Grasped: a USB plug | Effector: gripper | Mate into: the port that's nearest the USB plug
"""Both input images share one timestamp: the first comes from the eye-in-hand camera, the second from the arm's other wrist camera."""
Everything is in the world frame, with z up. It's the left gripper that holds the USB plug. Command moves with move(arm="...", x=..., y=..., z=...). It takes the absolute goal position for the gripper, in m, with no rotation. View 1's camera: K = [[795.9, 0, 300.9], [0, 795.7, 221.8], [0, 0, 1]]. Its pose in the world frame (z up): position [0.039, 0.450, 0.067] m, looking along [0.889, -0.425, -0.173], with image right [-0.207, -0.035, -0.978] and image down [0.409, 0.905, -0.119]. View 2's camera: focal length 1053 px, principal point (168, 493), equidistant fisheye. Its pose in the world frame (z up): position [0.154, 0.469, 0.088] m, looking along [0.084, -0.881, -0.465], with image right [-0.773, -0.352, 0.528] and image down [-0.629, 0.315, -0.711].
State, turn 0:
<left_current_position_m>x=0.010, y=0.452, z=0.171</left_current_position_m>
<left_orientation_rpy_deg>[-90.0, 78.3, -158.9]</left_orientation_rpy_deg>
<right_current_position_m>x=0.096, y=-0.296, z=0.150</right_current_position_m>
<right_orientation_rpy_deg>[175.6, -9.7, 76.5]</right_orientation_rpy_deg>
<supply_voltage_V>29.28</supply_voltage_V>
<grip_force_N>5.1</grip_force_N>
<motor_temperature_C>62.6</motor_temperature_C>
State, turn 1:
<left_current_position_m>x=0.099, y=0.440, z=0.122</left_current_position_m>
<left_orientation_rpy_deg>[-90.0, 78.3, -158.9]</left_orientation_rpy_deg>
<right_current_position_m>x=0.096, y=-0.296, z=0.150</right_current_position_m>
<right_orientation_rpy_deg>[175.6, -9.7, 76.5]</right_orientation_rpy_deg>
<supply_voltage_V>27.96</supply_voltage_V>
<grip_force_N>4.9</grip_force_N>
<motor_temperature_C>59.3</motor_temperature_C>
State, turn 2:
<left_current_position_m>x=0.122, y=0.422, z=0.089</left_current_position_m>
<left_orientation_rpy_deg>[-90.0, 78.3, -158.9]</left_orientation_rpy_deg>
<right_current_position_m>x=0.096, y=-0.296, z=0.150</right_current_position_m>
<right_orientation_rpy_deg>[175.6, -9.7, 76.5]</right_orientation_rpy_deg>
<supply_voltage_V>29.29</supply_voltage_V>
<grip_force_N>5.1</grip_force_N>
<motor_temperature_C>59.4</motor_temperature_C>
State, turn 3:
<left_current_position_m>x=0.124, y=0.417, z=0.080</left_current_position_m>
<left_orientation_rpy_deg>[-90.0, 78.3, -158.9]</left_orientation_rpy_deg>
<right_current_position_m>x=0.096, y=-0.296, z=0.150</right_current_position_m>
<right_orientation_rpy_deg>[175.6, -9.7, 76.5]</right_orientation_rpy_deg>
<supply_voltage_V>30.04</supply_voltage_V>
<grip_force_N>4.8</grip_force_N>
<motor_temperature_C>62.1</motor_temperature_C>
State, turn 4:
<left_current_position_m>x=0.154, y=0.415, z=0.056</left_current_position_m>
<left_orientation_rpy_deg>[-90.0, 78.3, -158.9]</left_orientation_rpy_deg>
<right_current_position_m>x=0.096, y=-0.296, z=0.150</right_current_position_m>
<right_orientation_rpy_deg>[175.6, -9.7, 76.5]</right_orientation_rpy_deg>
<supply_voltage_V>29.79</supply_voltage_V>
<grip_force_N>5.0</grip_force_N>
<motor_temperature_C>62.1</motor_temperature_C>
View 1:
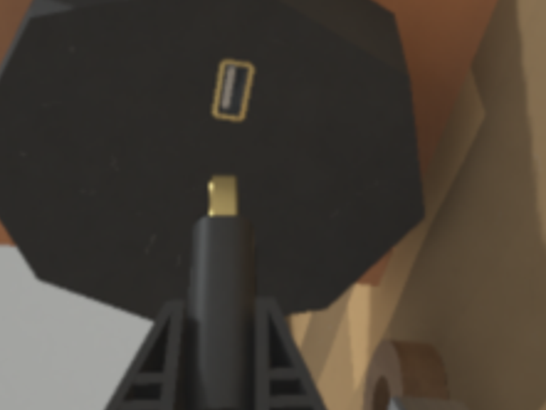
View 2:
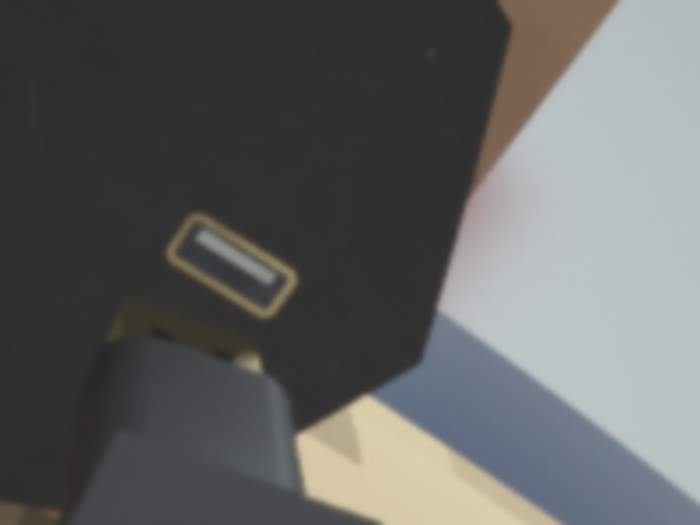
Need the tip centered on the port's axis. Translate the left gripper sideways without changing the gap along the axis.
move(arm="left", x=0.149, y=0.413, z=0.056)
